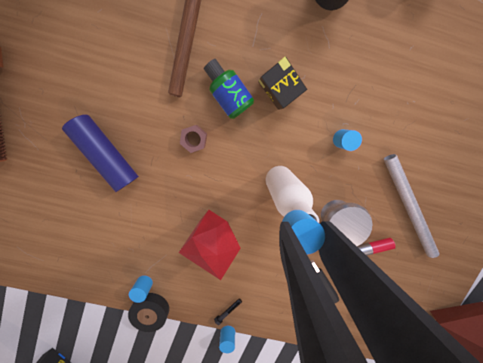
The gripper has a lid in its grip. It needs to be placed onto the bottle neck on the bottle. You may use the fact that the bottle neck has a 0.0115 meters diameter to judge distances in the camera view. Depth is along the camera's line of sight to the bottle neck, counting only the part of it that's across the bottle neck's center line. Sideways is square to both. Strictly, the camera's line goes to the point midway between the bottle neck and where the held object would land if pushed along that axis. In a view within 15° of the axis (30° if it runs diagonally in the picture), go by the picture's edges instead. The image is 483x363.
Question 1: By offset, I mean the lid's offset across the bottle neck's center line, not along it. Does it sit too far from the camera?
No.

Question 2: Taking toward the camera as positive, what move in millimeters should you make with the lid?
-4.1 mm

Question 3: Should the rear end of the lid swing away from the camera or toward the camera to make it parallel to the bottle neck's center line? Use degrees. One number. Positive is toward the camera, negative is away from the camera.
-8
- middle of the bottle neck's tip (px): (308,222)
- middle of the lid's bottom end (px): (296,224)
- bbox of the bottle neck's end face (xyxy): [297, 212, 319, 232]
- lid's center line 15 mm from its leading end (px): (304,234)
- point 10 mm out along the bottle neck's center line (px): (314,231)
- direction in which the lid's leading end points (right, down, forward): [0.00, -0.10, 1.00]
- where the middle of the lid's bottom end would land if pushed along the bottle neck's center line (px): (295,221)
